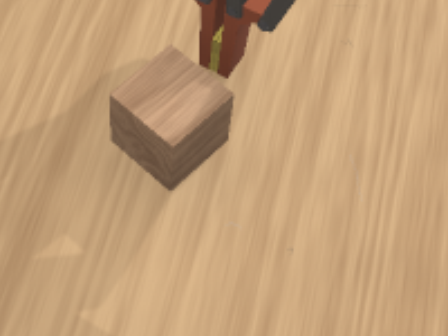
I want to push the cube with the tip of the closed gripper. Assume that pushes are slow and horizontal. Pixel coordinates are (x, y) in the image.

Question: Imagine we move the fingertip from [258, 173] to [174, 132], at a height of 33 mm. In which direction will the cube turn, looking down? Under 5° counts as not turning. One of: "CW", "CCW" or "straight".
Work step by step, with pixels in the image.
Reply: In the image, it goes mostly left.
The center of mass is at [170, 117]. Projected to the push's height, it's at [171, 99].
The push's line passes below the center of mass.
Pushing left, below the center of mass, turns it clockwise.
Answer: CW
